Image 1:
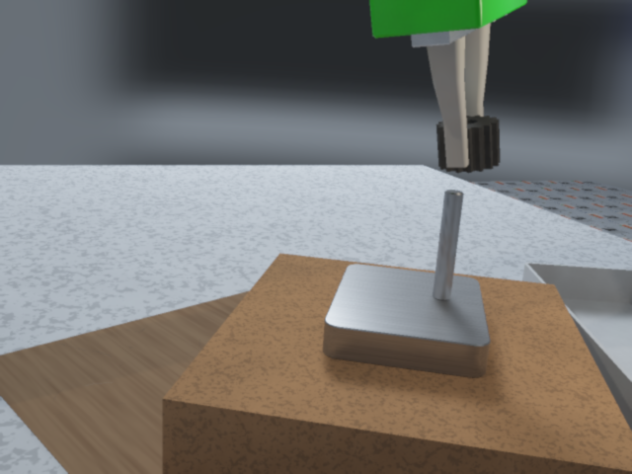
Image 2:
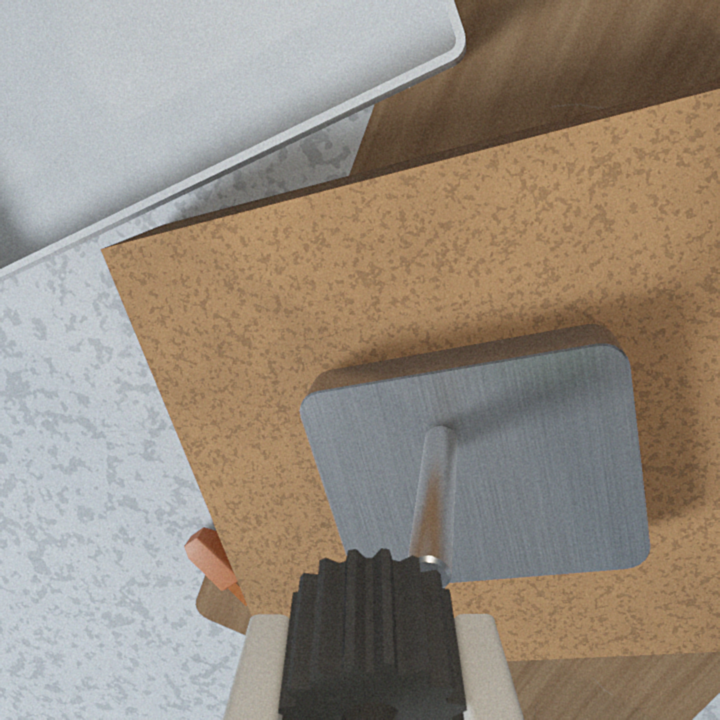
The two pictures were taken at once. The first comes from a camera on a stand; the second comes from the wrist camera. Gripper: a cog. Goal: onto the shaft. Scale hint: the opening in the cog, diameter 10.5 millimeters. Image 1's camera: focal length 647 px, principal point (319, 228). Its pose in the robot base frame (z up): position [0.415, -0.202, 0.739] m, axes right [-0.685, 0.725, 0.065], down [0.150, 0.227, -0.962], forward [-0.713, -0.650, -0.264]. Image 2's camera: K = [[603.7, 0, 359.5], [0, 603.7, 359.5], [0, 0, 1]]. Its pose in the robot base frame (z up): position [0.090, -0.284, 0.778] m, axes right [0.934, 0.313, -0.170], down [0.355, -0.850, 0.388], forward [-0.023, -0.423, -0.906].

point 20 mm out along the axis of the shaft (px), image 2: (421, 650)
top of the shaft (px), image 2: (428, 576)
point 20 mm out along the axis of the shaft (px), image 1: (459, 153)
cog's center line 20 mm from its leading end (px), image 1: (467, 127)
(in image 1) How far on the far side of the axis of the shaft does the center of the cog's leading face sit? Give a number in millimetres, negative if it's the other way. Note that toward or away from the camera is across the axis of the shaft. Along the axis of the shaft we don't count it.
9.8
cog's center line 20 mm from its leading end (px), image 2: (372, 701)
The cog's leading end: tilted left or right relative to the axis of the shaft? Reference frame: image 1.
right
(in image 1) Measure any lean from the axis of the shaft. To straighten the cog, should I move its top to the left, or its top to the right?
Top to the right
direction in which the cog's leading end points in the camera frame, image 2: [0.01, -0.51, 0.86]
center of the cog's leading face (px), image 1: (469, 164)
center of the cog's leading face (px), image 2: (371, 603)
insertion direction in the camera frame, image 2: [0.17, -0.39, 0.91]
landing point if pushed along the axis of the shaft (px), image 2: (380, 557)
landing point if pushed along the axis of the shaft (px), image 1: (466, 189)
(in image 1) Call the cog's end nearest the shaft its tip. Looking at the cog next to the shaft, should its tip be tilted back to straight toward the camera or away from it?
Its tip should be tilted back toward the camera.
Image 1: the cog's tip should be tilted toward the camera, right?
yes
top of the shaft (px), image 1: (454, 191)
